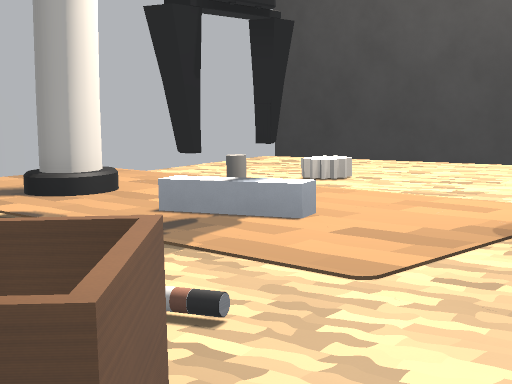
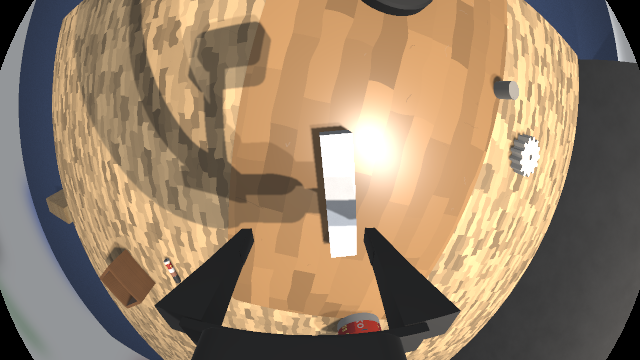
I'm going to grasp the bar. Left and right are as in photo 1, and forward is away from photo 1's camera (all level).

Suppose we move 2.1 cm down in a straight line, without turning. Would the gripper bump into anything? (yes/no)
no
